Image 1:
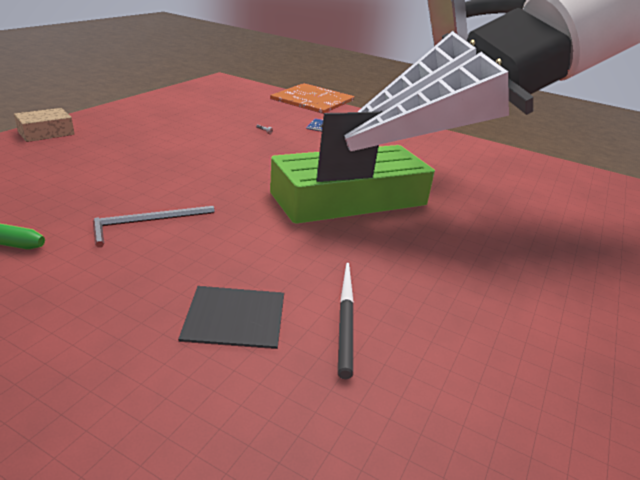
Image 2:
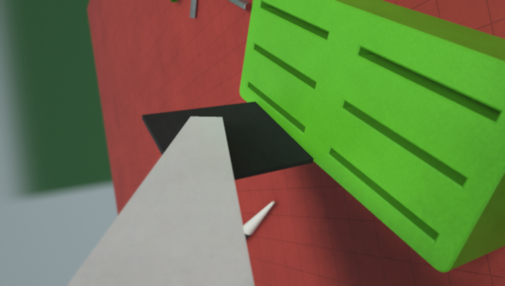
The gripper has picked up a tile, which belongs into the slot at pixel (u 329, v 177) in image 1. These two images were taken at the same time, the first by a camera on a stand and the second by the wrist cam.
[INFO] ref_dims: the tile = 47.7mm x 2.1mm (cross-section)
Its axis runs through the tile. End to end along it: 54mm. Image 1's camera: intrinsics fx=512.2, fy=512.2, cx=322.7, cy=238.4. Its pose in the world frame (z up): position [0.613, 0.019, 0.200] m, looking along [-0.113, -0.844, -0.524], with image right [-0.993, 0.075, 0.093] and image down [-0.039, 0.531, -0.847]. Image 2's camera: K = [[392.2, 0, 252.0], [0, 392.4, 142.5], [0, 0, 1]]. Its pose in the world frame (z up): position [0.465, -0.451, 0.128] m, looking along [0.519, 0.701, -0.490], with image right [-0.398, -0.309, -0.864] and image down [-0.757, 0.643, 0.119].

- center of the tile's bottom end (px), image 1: x=345, y=179
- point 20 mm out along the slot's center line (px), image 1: x=331, y=153
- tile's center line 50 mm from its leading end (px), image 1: x=354, y=117
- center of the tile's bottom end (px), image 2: x=281, y=129
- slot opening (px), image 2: x=272, y=105
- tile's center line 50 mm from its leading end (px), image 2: x=170, y=147
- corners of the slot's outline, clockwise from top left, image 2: x=247, y=81, x=304, y=127, x=302, y=133, x=246, y=86
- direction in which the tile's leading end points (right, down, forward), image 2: [0.87, -0.15, 0.47]
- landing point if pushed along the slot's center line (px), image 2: x=282, y=129
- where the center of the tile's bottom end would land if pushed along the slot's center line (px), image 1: x=345, y=179

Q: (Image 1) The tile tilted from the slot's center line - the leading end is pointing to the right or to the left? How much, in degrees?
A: left, 1°

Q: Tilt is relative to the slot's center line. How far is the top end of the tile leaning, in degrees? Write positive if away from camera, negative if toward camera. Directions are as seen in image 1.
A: -2°

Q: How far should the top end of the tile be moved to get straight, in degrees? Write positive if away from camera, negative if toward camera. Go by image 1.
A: +2°

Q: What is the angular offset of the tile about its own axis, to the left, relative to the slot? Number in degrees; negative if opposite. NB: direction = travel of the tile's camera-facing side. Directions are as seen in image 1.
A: 3

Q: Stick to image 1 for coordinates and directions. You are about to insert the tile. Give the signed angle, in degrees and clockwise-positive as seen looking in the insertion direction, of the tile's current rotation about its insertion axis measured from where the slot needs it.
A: +3°

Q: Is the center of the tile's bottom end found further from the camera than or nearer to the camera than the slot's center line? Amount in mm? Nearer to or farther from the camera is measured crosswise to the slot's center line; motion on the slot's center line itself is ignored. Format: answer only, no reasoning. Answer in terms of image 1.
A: nearer, 0.8 mm
